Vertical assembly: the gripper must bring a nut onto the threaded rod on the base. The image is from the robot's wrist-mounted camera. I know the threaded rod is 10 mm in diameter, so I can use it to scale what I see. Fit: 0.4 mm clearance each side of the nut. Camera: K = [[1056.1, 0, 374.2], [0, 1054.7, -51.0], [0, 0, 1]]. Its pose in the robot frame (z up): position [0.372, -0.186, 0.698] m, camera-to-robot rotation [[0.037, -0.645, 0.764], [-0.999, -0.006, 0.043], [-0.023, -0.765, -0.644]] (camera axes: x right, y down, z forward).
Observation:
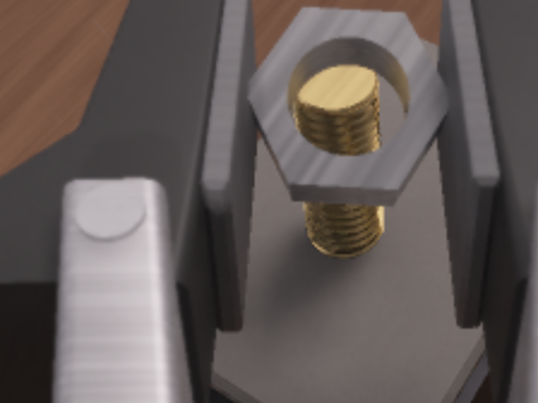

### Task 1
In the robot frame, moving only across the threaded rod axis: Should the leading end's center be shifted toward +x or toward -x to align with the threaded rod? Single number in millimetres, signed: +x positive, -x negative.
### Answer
14.0

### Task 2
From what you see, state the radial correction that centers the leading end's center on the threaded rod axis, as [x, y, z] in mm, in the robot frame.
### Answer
[14.0, 2.6, 0.0]

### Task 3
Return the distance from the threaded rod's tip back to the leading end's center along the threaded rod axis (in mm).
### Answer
9.3

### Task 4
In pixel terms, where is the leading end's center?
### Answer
[347, 119]

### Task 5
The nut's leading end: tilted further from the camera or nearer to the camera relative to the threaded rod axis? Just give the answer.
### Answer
Further

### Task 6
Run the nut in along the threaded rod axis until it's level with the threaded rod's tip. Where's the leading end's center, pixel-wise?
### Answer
[351, 180]

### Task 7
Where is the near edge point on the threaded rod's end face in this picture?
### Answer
[336, 110]

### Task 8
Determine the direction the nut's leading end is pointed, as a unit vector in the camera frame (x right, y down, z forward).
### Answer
[-0.03, 0.40, 0.91]

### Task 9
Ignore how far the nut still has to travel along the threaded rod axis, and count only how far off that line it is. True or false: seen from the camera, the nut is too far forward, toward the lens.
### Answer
True

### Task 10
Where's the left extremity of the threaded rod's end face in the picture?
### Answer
[291, 81]

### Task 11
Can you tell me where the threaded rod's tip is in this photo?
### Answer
[334, 78]

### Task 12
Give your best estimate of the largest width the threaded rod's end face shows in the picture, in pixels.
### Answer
86

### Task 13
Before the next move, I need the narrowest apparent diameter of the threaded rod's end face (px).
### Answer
63

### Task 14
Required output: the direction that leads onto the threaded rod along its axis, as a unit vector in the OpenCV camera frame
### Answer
[0.02, 0.76, 0.64]

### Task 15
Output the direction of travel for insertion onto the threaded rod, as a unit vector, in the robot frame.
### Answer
[0.00, 0.00, -1.00]

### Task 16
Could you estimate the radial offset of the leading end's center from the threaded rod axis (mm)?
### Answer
14.3
